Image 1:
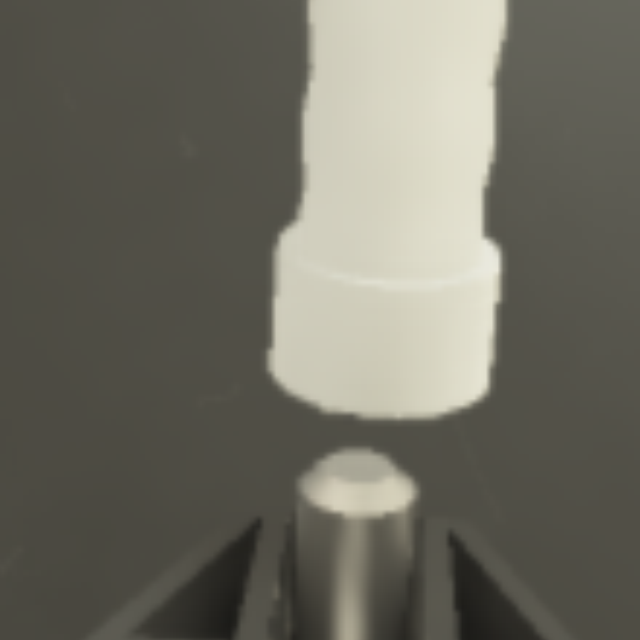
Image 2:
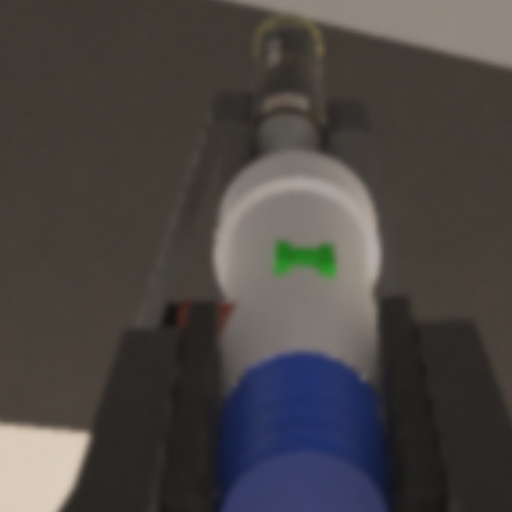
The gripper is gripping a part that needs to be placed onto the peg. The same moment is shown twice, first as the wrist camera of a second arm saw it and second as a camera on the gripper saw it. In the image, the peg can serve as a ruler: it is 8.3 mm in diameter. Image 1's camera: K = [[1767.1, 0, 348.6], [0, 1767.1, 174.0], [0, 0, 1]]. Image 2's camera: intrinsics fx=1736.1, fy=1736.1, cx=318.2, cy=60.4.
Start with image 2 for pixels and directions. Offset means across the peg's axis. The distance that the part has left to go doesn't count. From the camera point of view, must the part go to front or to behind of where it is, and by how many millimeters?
To behind, 0.9 mm
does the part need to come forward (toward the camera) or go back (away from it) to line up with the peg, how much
back, 0.9 mm
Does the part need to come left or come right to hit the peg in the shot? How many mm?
Left, 1.0 mm
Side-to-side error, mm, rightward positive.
1.0 mm
